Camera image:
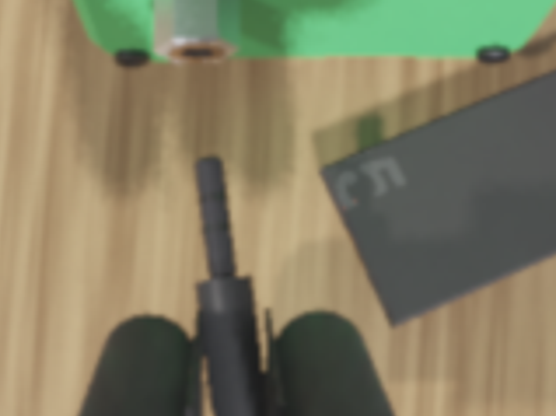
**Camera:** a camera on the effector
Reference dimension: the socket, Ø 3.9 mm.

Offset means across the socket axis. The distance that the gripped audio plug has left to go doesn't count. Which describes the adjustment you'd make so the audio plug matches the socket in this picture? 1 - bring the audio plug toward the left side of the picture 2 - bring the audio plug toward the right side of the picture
1

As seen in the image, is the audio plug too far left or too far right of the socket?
Too far right

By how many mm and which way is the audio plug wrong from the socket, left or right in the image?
0.9 mm right

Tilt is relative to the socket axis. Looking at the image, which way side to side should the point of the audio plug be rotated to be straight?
Right

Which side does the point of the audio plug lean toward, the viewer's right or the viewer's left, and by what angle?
The viewer's left, 6°

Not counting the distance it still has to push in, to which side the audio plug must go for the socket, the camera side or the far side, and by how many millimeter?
To the camera side, 2.6 mm.

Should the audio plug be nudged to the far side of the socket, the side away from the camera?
No
